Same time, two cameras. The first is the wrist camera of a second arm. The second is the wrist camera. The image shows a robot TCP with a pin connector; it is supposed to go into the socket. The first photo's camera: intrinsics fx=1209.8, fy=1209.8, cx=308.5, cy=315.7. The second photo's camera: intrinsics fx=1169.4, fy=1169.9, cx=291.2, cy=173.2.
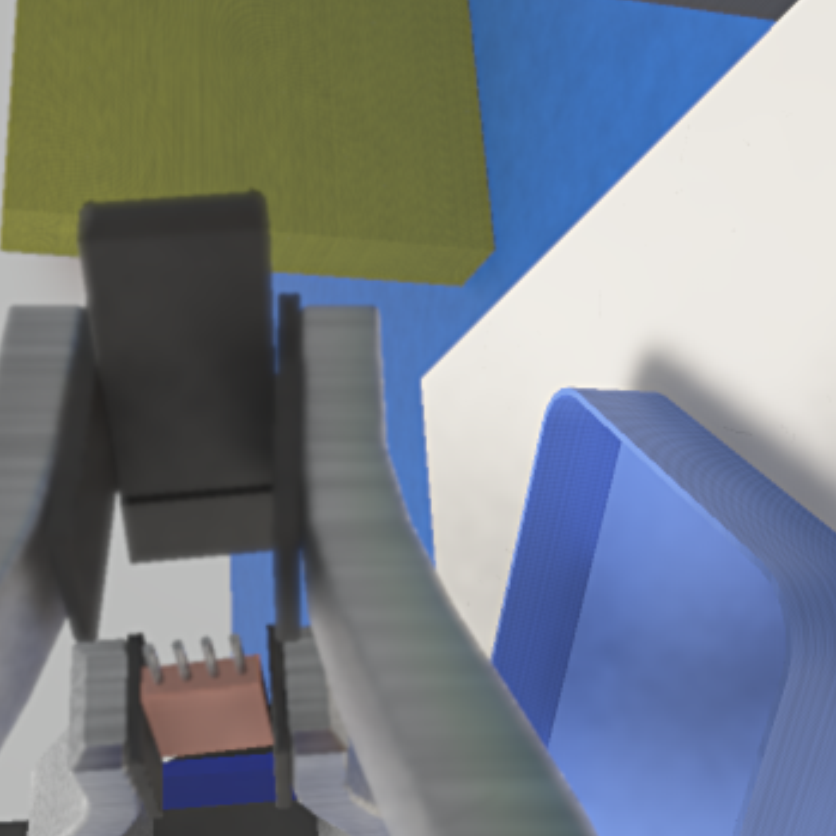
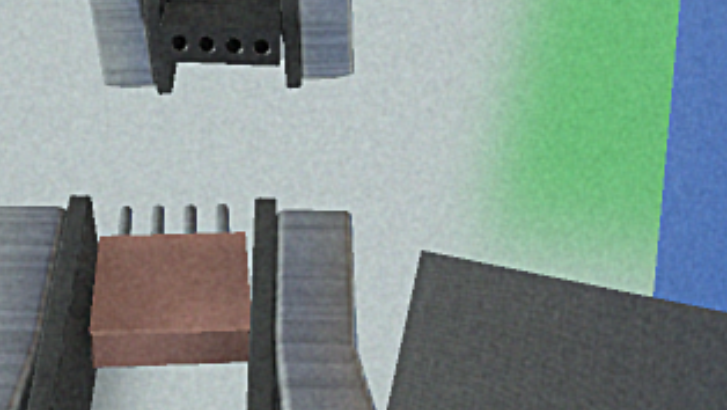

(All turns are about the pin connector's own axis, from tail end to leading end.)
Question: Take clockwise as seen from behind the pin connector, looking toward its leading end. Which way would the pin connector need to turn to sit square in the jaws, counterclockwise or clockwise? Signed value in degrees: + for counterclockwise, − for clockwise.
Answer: 0
